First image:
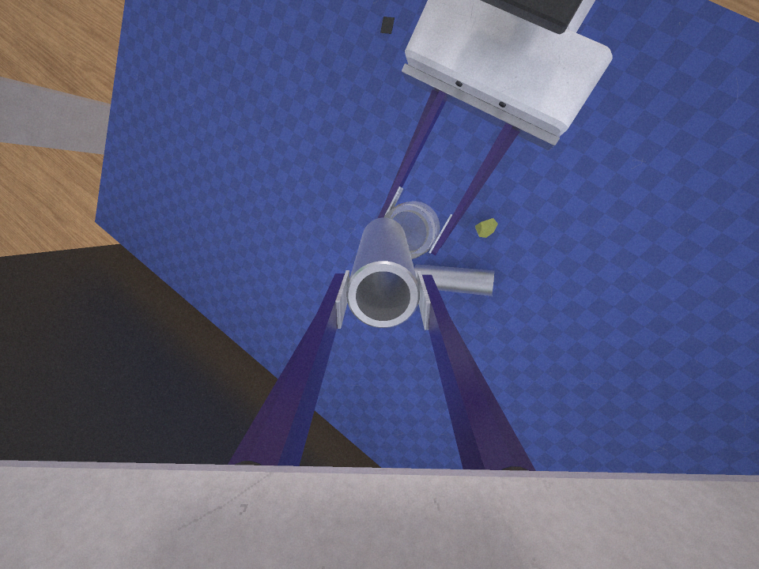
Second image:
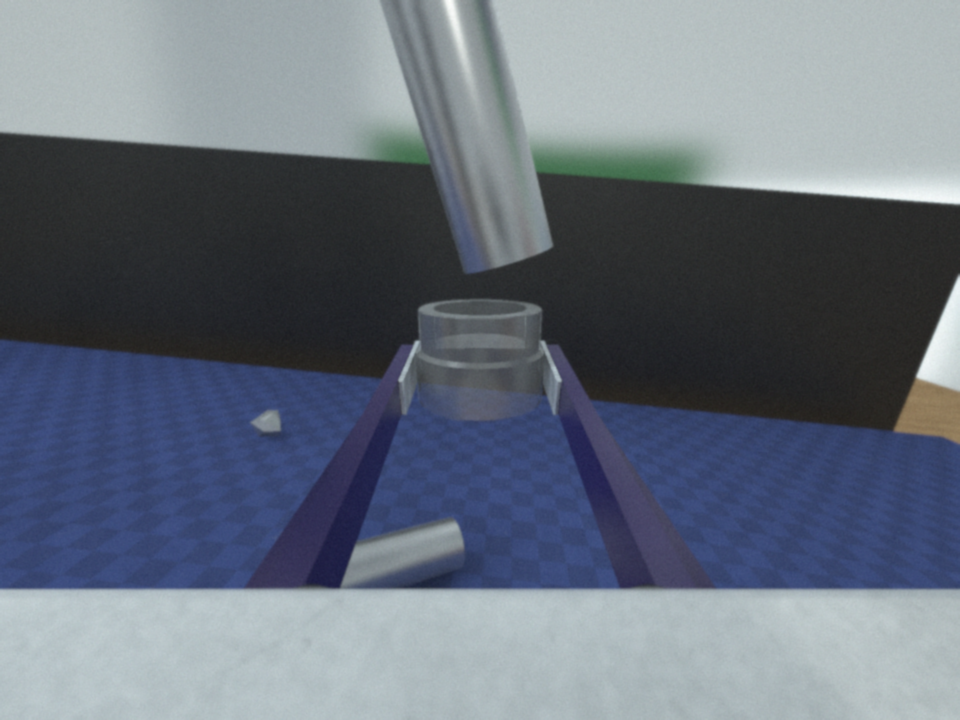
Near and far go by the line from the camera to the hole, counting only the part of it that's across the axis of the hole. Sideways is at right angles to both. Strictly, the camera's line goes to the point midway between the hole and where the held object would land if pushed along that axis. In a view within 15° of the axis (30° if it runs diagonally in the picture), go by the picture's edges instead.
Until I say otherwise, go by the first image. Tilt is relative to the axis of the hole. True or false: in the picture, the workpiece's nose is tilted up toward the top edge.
True
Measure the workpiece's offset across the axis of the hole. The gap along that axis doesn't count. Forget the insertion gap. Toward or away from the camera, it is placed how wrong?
Too far away from the camera
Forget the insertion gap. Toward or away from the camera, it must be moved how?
Toward the camera
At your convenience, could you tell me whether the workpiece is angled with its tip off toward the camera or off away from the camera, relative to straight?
Away
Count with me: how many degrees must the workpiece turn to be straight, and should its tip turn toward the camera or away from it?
12 degrees, toward the camera.
